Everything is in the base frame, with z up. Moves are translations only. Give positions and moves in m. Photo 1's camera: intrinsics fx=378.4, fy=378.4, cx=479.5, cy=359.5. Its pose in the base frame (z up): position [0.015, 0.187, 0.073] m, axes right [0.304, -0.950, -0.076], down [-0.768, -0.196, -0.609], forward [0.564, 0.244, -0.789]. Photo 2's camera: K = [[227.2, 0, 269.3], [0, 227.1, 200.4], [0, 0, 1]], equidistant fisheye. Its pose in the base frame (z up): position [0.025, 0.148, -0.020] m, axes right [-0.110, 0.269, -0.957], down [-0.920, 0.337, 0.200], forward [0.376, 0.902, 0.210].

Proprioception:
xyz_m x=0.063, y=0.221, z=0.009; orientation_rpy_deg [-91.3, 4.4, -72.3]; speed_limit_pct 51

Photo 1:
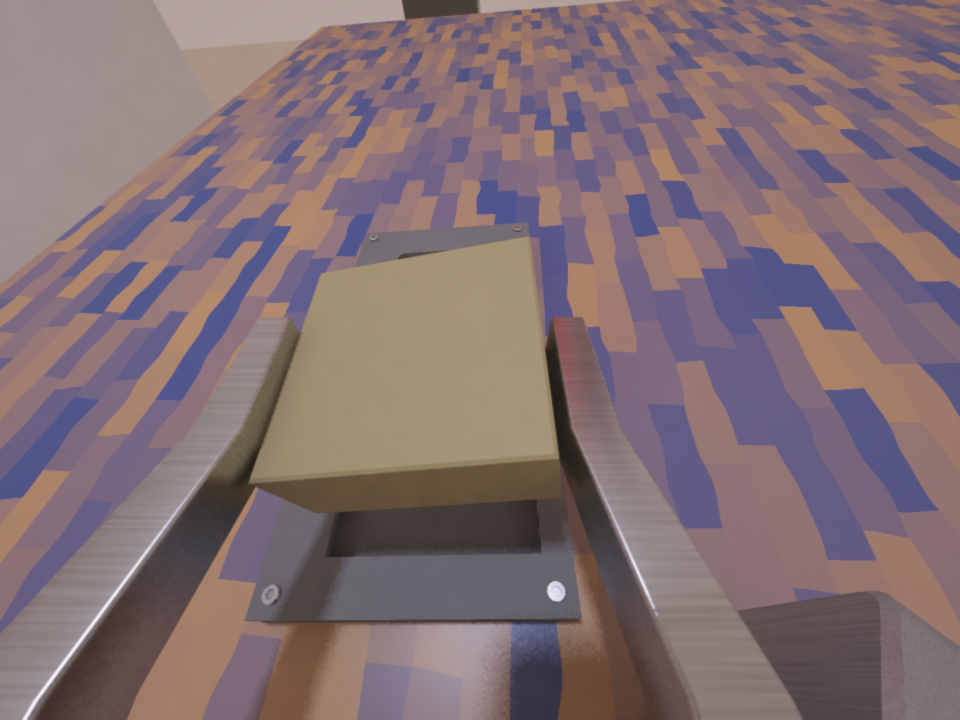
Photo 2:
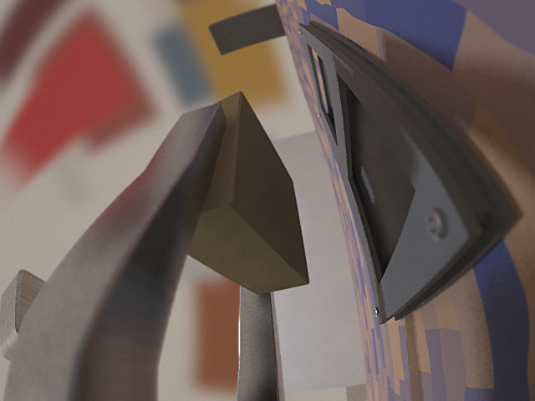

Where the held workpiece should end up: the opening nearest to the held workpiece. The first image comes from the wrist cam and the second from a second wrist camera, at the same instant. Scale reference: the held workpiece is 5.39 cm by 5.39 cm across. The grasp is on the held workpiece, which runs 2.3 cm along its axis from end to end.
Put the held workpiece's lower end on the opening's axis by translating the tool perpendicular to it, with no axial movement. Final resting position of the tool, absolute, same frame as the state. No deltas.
x=0.060, y=0.226, z=0.009
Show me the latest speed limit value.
51%
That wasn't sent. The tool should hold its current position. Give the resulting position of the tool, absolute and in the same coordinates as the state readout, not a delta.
x=0.063, y=0.221, z=0.009
